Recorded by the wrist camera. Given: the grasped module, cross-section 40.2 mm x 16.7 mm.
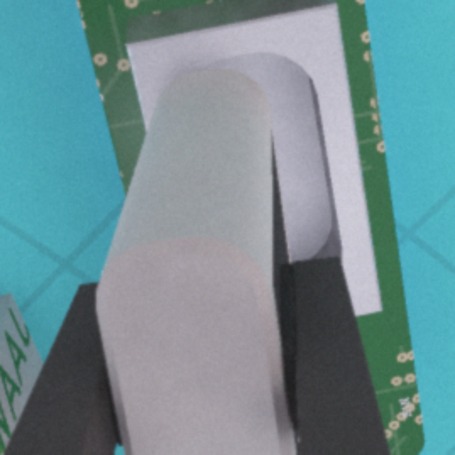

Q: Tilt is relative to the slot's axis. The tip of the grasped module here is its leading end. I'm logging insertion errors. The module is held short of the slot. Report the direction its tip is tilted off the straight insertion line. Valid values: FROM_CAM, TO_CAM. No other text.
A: FROM_CAM
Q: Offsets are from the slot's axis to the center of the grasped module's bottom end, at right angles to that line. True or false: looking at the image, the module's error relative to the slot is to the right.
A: False
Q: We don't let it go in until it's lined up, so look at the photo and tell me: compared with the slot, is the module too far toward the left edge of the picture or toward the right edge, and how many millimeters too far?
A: Toward the left edge, 5.7 mm
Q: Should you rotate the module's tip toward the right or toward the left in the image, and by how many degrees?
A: Toward the left, 6°
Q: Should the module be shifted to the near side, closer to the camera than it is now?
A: No
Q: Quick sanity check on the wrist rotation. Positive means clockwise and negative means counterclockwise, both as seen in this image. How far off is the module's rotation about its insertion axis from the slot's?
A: 2°
